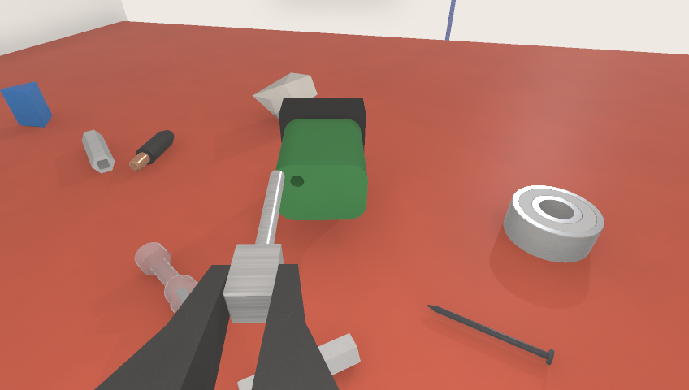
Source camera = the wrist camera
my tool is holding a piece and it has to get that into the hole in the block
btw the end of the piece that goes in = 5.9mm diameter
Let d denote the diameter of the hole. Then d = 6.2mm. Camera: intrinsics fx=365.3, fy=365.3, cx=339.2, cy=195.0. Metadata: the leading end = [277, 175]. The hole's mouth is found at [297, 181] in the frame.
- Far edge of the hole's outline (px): [296, 186]
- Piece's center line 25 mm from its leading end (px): [270, 215]
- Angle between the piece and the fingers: 2.8 degrees

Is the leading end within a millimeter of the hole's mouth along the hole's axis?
No
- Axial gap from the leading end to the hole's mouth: 11.3 mm
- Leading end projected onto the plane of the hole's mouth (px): [280, 161]

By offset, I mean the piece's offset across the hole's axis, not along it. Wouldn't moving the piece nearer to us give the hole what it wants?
No

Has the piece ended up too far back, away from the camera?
No

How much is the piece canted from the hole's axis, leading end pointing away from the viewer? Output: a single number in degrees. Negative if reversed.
-2.0

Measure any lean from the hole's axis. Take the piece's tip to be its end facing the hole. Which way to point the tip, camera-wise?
Away from the camera.

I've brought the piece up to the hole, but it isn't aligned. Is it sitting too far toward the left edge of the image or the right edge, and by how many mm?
The left edge, 8.7 mm

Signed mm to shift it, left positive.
-8.7 mm
